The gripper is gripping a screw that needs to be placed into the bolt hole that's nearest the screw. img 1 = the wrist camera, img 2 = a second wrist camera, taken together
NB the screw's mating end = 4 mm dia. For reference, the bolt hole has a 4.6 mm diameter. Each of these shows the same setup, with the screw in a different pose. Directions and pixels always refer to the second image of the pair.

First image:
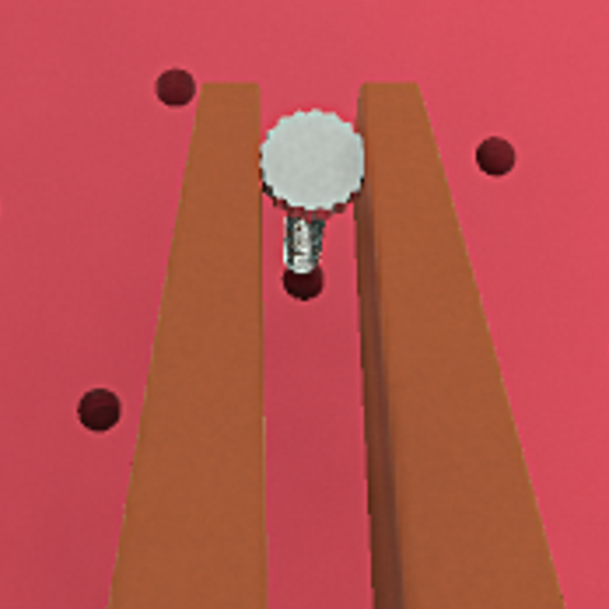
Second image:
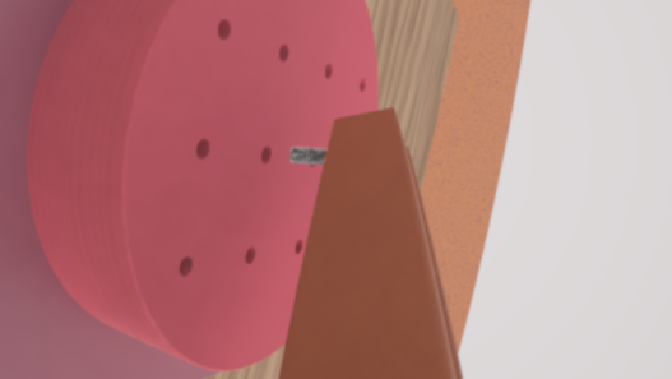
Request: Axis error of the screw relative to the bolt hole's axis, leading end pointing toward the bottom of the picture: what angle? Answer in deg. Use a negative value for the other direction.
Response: 6

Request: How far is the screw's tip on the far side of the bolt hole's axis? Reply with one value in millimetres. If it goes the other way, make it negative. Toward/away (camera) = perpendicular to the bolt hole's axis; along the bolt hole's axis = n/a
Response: -0.2

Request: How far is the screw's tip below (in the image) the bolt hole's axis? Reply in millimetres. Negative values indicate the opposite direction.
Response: -1.3

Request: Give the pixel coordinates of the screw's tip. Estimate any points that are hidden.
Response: (292, 154)

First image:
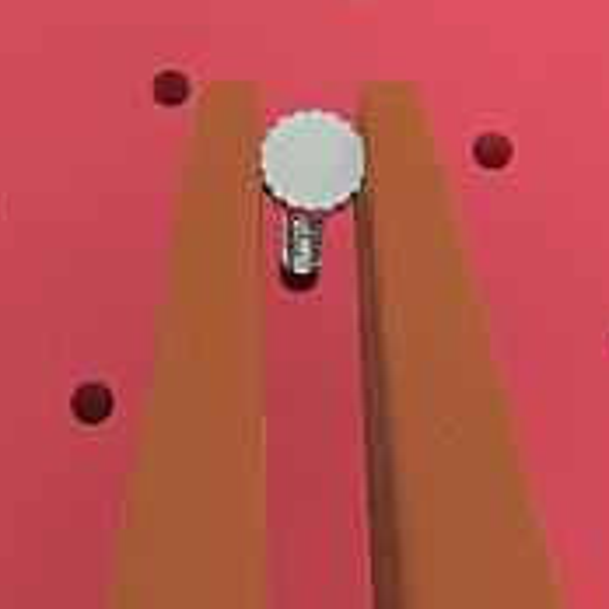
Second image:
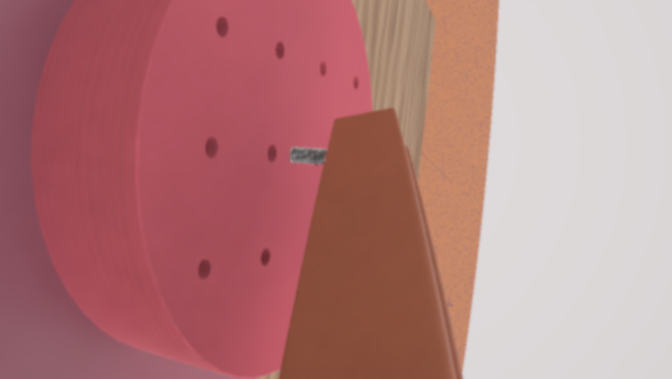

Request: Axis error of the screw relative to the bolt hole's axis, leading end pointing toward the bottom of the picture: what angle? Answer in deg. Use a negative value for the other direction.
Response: 0

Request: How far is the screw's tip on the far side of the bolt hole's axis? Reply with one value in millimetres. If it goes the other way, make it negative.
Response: 0.0

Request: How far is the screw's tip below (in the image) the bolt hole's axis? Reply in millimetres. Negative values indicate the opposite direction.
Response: 0.0

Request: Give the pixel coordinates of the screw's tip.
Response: (292, 154)

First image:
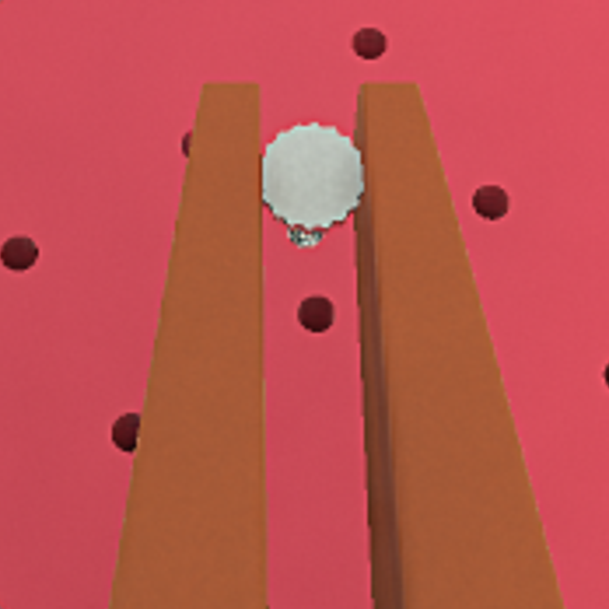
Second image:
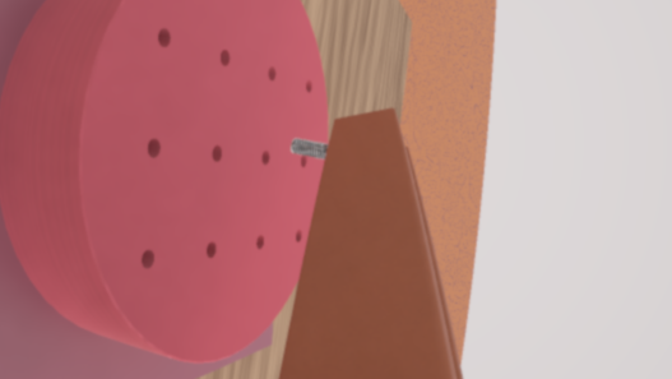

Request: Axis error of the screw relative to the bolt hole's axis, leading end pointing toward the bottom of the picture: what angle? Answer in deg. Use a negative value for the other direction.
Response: -7

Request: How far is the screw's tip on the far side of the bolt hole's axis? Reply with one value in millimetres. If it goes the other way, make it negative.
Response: -0.5

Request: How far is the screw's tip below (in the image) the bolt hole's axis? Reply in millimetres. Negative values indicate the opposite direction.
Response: -3.3

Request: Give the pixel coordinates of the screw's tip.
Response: (294, 145)

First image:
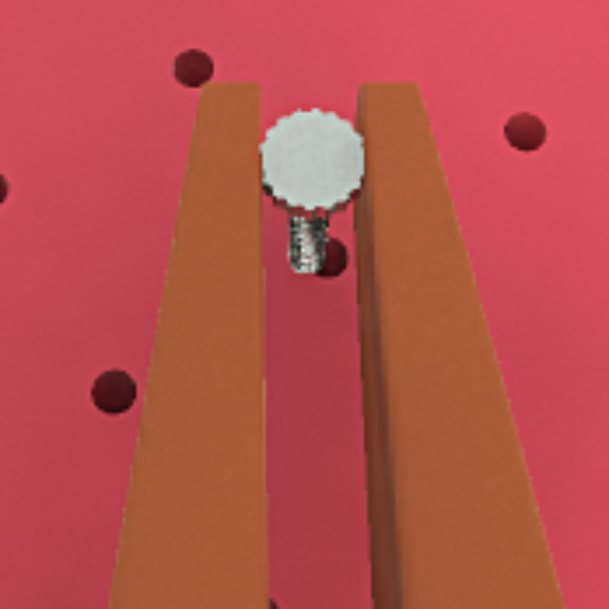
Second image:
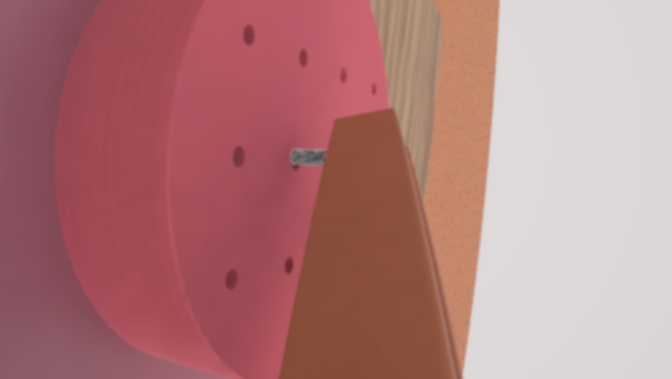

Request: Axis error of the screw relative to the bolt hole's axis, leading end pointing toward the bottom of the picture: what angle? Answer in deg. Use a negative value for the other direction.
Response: 1

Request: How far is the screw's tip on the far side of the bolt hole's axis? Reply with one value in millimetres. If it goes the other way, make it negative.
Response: -1.8

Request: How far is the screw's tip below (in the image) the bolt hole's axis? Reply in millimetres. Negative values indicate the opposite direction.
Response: -1.2

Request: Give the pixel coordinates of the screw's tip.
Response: (293, 156)
